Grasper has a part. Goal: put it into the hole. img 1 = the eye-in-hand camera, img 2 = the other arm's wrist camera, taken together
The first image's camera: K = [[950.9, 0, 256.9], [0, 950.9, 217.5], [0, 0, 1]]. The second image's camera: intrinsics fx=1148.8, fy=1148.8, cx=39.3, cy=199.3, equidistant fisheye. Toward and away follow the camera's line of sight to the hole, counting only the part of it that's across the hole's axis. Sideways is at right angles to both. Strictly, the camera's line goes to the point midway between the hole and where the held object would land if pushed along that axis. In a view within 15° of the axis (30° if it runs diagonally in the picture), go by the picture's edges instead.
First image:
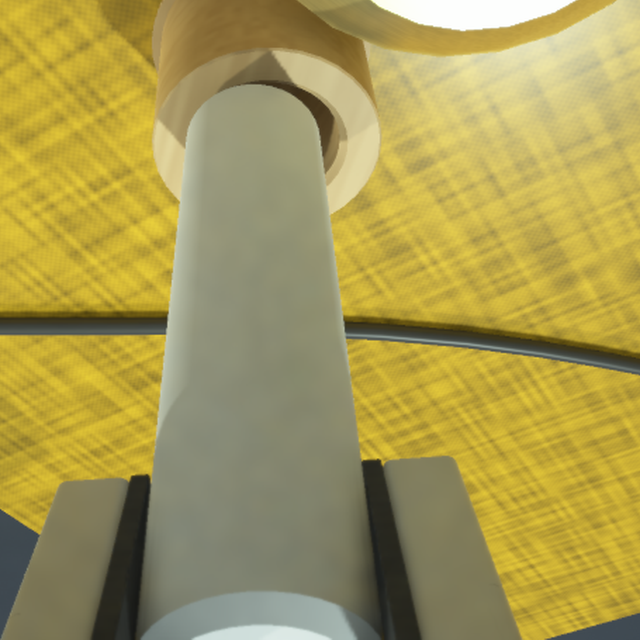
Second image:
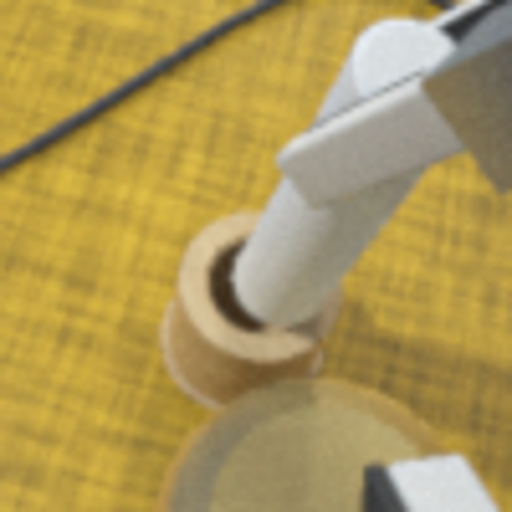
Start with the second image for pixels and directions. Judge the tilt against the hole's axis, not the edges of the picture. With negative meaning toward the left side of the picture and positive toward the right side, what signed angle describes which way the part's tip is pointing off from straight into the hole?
-6°

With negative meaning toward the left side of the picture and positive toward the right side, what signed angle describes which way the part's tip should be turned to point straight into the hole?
+6°

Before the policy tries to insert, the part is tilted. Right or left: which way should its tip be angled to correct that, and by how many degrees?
Right, 6 degrees

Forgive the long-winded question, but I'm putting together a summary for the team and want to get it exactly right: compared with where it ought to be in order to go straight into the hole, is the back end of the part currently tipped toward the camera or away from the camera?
Toward

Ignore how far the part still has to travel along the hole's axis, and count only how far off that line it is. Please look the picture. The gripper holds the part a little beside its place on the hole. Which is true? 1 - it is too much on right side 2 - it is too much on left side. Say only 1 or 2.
1

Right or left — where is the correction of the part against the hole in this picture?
Left

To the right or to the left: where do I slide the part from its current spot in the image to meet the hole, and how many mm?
To the left, 4.0 mm
